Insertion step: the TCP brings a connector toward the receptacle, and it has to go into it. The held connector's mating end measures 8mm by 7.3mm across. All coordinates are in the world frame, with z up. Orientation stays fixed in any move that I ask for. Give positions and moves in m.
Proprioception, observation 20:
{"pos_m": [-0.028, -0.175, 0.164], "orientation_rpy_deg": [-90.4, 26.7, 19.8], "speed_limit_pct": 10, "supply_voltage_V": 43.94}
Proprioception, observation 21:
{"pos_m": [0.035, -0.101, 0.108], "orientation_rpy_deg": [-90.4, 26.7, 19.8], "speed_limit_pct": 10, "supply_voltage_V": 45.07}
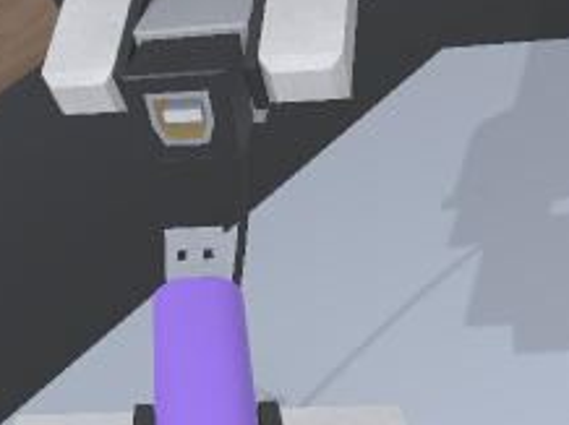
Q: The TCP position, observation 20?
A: [-0.028, -0.175, 0.164]
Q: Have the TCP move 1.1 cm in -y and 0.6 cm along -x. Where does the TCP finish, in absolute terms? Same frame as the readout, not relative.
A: [0.029, -0.112, 0.108]
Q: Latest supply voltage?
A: 45.07 V
